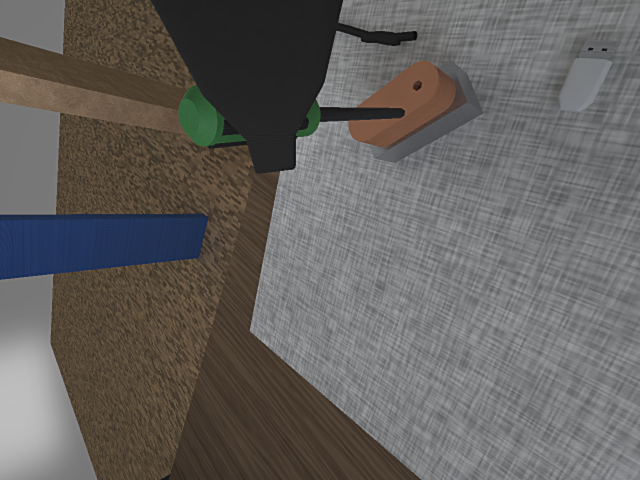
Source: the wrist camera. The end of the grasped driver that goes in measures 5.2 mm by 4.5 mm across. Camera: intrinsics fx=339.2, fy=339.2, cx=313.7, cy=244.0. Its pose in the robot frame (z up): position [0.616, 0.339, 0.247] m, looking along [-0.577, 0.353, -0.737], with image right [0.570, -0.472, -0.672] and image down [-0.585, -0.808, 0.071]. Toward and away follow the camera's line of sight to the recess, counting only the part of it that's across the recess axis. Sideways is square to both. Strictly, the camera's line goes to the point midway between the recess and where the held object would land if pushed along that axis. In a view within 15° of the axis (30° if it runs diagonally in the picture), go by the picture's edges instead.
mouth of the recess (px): [417, 85]
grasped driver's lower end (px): [400, 113]
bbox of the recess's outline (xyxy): [412, 80, 421, 90]
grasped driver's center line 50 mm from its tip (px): [352, 114]
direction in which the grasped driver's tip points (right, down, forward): [0.60, -0.30, 0.75]
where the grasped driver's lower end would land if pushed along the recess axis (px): [419, 121]
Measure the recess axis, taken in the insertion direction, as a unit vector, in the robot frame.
[0.00, 0.00, -1.00]
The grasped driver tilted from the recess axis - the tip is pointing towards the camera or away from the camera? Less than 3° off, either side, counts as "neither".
away
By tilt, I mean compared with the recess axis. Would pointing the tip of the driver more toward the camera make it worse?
No
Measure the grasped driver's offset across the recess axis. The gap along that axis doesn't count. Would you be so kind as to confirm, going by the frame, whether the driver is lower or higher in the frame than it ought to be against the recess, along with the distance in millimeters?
Lower, 16 mm
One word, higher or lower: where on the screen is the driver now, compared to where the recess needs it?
lower
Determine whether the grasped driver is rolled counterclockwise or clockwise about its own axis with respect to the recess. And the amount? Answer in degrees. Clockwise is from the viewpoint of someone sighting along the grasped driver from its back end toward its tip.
Can't tell exactly from this view: somewhere between 29.0° clockwise and 2.0° counterclockwise. A closer look or another angle would help.
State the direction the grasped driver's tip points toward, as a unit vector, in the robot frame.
[0.08, 0.22, -0.97]
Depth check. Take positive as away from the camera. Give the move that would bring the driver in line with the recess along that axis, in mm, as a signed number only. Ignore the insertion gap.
+13
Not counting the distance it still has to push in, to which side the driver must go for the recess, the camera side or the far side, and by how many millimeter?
To the far side, 13 mm.
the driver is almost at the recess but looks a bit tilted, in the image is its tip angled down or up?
its tip is angled up.
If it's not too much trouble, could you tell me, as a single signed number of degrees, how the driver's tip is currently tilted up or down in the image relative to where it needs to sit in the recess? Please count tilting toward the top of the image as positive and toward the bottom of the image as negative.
+8.2°
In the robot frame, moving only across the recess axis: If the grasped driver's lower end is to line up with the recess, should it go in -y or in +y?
+y
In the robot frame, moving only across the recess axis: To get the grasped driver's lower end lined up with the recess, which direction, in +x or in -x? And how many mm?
+x, 11 mm
